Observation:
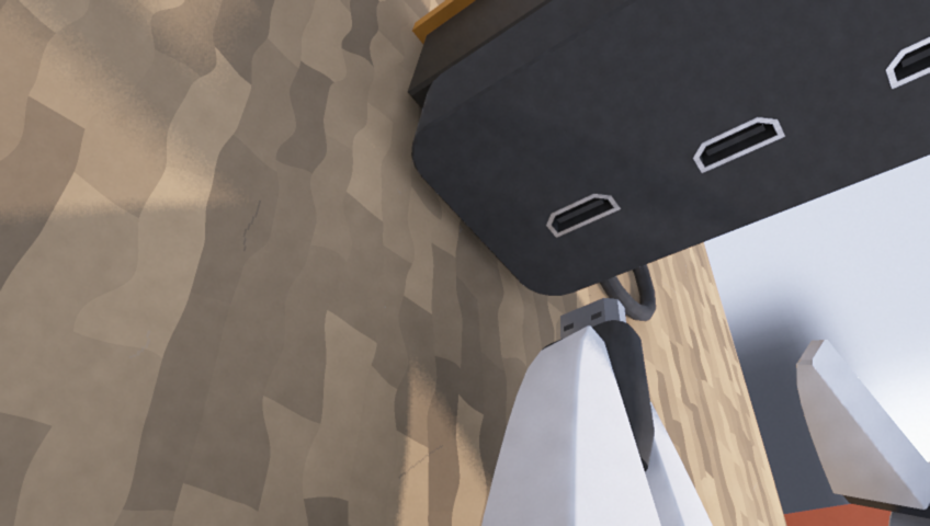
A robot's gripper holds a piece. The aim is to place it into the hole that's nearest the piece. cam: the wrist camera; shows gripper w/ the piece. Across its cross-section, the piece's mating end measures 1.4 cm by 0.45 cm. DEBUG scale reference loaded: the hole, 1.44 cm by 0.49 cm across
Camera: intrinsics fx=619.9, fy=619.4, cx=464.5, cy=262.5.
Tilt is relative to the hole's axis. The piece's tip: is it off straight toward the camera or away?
Away, by 4°.
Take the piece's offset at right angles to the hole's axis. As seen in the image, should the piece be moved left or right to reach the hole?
Left
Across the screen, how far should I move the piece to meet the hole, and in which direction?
0.8 mm to the left
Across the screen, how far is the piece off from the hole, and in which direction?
0.8 mm to the right
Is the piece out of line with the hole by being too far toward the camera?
No
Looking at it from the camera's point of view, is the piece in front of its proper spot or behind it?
behind
